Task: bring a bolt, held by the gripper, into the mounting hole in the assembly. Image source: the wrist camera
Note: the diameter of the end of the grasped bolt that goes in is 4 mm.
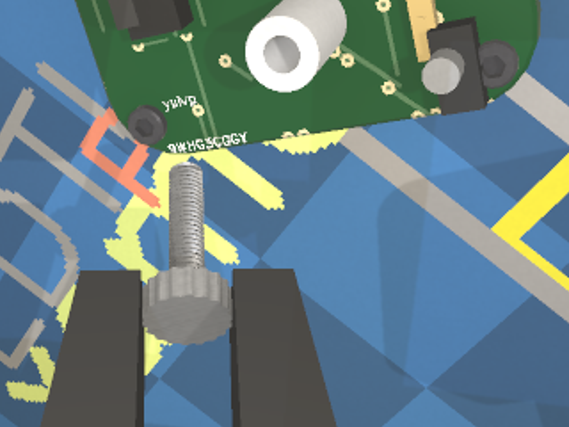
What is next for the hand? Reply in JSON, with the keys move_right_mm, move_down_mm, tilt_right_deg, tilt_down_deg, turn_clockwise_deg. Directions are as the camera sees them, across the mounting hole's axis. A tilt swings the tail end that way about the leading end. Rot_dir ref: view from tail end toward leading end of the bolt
{"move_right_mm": 7.0, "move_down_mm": -10.8, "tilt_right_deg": -20, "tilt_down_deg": -23, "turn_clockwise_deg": 0}
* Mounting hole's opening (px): [281, 54]
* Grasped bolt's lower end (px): [186, 172]
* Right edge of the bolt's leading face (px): [203, 170]
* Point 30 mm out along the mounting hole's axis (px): [187, 155]
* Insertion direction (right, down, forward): [0.37, -0.53, 0.77]
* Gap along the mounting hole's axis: 12.4 mm
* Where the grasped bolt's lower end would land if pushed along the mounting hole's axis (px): [222, 132]
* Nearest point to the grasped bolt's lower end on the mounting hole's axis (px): [247, 91]
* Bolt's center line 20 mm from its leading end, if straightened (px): [113, 253]
